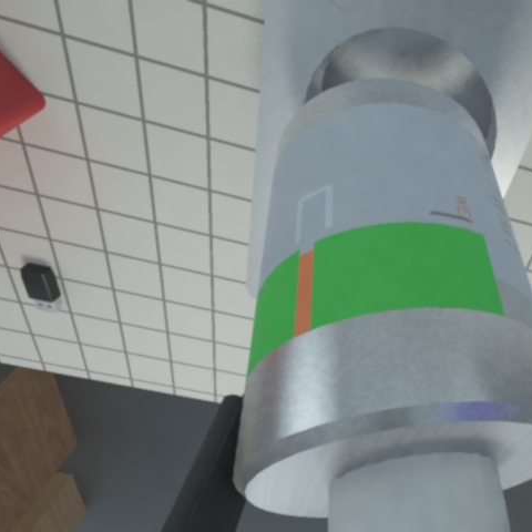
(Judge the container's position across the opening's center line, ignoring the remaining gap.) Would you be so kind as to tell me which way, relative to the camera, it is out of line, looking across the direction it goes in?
Away from the camera

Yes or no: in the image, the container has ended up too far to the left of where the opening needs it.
Yes

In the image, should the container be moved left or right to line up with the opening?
Right

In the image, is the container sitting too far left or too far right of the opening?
Left

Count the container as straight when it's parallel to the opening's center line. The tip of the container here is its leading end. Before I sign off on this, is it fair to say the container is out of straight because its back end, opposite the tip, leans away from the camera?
Yes

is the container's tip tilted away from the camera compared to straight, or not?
no

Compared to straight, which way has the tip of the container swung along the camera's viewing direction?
Toward the camera

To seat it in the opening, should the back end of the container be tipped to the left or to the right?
left

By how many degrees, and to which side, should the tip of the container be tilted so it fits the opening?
14° to the right

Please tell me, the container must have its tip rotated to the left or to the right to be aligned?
To the right.
